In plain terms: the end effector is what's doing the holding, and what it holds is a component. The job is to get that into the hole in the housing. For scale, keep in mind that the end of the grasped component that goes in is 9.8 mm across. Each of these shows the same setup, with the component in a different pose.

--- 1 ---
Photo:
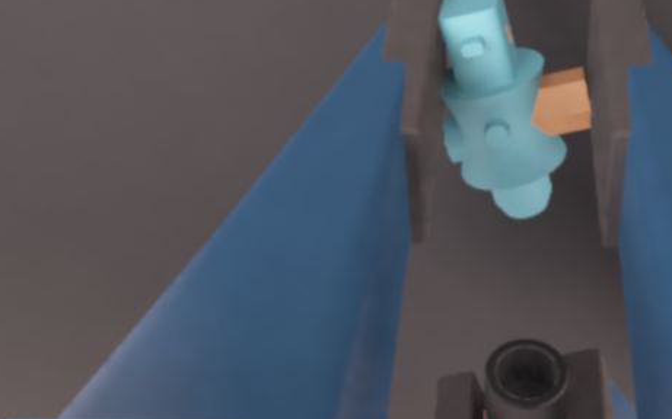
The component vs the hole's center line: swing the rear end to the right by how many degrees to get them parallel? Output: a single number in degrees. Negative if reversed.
15
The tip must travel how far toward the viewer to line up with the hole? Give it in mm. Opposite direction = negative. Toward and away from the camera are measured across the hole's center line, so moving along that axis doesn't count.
10.8
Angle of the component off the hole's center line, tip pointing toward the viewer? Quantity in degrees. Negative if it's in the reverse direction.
9

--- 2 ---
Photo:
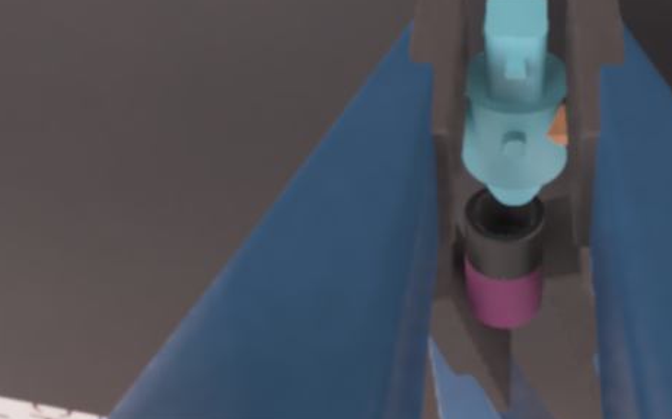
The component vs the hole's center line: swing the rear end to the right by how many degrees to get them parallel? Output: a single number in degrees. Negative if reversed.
0
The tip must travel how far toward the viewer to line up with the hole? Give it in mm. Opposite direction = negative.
-0.1
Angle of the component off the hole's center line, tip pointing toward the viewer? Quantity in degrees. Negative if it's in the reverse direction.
0

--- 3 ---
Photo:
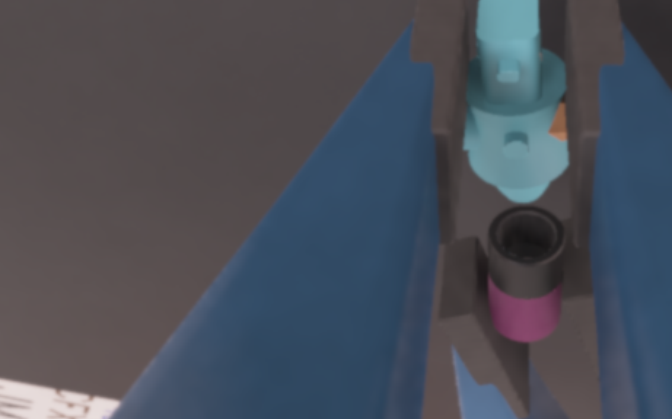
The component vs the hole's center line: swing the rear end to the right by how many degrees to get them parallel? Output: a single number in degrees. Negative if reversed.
4
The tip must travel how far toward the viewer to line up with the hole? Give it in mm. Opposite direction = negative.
-1.8

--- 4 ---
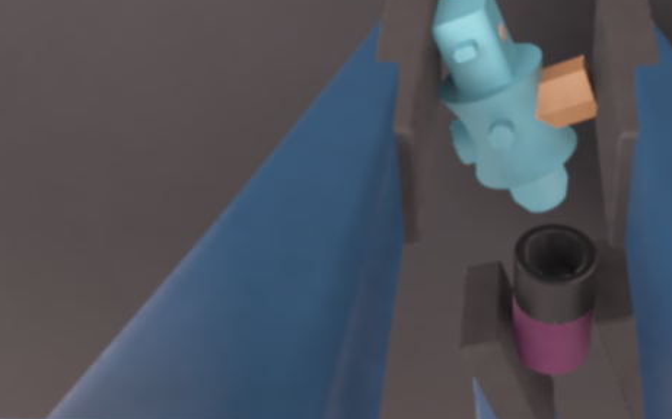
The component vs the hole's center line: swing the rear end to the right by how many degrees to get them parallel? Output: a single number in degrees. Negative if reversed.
23
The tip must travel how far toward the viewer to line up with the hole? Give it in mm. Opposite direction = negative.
-0.2
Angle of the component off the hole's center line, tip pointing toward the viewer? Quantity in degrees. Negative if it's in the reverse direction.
7

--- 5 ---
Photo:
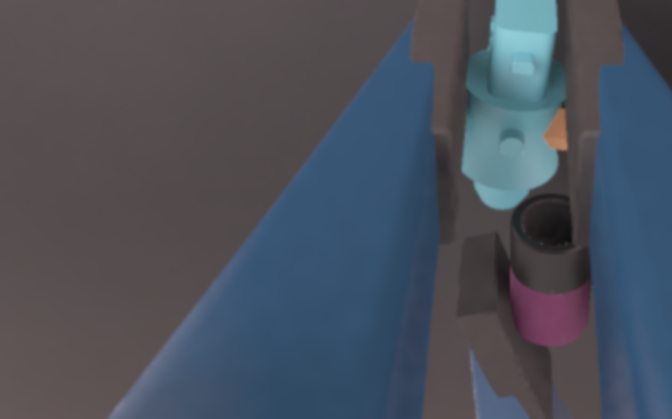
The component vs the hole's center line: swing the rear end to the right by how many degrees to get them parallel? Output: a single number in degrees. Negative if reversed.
-6
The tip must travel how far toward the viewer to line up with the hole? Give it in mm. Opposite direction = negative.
3.2
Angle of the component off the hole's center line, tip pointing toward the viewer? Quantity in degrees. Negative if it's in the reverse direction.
1

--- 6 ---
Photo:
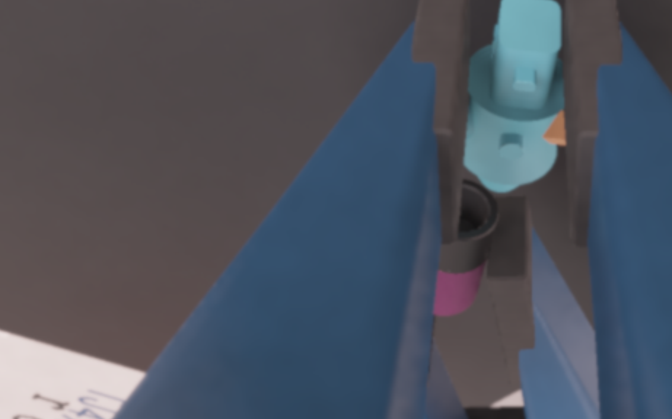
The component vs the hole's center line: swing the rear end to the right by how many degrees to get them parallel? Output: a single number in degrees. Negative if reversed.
3
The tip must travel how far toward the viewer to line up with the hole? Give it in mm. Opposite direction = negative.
2.7
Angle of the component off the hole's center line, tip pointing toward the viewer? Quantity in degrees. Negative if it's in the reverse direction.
-5

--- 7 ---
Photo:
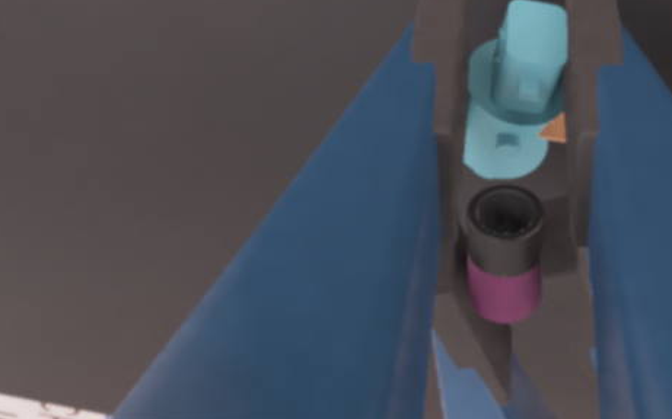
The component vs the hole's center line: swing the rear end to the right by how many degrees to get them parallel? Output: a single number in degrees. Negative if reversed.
-12
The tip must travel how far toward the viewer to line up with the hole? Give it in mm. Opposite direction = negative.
2.1
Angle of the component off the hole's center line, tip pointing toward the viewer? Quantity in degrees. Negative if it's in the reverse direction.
-15

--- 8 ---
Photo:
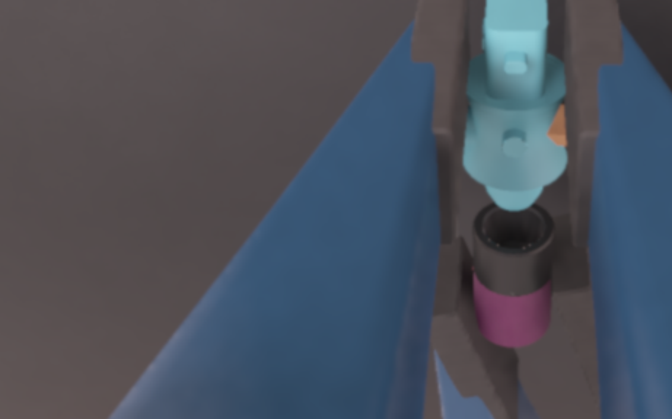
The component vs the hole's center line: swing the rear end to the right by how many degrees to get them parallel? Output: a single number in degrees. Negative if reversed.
0
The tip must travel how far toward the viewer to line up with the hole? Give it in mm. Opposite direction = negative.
0.0
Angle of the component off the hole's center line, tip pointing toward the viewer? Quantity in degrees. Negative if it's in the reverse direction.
0
